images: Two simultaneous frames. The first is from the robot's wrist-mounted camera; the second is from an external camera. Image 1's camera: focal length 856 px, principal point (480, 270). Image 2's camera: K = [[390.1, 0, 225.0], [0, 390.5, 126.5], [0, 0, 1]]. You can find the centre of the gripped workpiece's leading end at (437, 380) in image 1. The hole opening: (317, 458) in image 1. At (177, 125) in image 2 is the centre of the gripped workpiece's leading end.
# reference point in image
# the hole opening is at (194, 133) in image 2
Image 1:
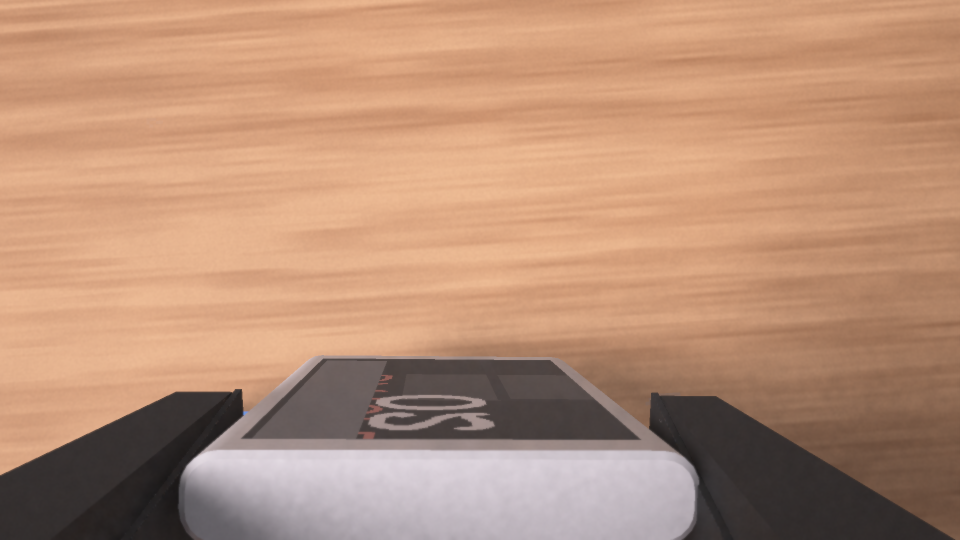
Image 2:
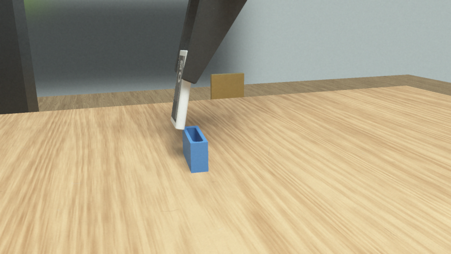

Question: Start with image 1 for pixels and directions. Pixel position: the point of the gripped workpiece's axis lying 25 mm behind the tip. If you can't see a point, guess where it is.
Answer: (438, 407)

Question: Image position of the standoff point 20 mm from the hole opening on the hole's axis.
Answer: (289, 464)

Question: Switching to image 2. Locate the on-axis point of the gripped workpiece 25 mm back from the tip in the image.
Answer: (180, 99)

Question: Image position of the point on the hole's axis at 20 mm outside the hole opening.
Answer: (193, 112)

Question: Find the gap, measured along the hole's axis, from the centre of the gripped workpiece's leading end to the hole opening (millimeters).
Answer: 3.6

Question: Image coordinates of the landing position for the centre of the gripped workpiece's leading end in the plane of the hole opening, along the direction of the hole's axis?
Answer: (177, 128)

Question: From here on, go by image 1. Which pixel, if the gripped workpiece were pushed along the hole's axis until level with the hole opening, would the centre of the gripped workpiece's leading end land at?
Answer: (438, 381)

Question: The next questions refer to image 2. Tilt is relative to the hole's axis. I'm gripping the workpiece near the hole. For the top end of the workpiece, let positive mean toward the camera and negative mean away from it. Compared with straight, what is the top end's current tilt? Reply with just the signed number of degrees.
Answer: -5.9

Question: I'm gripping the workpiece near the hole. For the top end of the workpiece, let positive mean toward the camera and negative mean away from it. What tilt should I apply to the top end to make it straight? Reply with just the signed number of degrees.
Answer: 5.9

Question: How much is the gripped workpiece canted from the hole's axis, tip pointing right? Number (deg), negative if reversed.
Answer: -9.8

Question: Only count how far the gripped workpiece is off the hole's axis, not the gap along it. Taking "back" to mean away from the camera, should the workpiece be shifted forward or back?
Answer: forward

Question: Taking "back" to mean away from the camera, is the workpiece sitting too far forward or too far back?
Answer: too far back

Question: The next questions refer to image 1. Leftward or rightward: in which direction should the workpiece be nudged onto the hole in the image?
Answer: Leftward

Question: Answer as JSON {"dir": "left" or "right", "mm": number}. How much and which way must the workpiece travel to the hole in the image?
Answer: {"dir": "left", "mm": 20.6}
